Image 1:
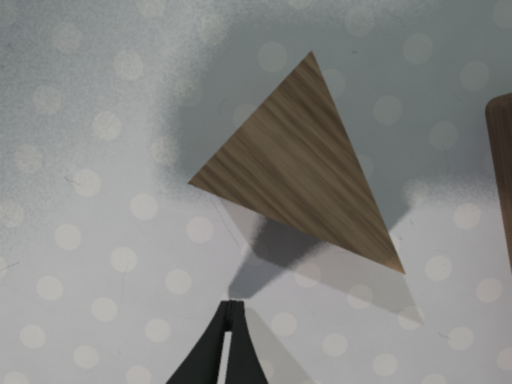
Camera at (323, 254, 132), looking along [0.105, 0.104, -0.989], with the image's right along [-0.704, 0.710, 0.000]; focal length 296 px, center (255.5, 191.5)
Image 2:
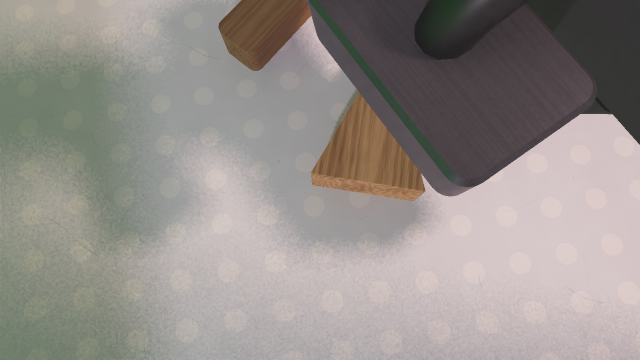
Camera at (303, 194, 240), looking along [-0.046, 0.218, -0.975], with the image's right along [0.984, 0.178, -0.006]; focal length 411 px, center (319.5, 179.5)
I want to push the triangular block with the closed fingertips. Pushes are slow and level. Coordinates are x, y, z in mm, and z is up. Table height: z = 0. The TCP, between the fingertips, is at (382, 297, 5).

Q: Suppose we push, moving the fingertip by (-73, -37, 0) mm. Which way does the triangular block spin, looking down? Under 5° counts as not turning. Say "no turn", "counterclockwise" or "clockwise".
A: clockwise
